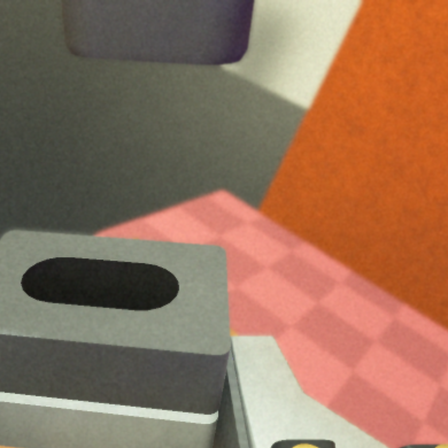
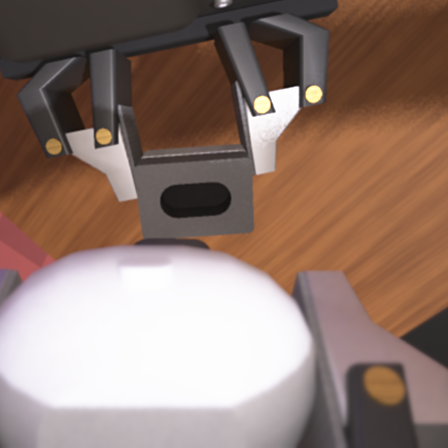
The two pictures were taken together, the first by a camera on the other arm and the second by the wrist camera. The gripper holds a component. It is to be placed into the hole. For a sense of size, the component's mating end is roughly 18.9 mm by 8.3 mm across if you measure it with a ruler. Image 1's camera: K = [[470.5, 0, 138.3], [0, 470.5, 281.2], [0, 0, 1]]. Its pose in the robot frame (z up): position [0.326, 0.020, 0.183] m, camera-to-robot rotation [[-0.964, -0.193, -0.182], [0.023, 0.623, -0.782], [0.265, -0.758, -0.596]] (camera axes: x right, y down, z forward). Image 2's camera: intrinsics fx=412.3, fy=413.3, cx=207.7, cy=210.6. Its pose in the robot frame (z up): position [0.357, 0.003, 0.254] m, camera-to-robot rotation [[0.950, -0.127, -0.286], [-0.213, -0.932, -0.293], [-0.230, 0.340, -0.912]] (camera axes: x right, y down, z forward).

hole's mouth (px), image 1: [99, 281]
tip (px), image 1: [154, 54]
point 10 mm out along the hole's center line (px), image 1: [97, 214]
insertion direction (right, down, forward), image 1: [-0.01, 0.80, 0.59]
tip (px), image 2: [171, 253]
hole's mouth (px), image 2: [195, 200]
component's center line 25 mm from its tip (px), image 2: [162, 315]
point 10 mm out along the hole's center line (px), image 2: [195, 211]
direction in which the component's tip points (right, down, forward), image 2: [-0.02, -0.33, 0.94]
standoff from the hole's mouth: 27.0 mm
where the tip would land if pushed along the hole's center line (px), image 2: [176, 214]
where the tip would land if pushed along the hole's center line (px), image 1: [147, 268]
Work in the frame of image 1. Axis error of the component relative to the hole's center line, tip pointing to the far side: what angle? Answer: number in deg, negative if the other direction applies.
0
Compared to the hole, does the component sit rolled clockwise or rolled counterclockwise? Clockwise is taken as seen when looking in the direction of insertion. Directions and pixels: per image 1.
clockwise
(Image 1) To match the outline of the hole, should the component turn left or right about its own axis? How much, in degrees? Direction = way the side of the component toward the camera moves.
5° right
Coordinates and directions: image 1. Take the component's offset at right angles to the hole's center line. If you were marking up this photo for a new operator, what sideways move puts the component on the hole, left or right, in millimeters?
Left, 6.4 mm
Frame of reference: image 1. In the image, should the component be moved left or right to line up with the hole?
Left
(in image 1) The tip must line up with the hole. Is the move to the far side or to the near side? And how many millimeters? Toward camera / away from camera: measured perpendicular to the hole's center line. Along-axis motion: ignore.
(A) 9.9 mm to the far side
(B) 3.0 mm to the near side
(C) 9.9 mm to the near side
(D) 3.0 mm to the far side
B
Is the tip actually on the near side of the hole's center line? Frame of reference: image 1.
no
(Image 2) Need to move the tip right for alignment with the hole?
yes
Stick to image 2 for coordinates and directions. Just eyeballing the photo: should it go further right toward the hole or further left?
It should go further right.
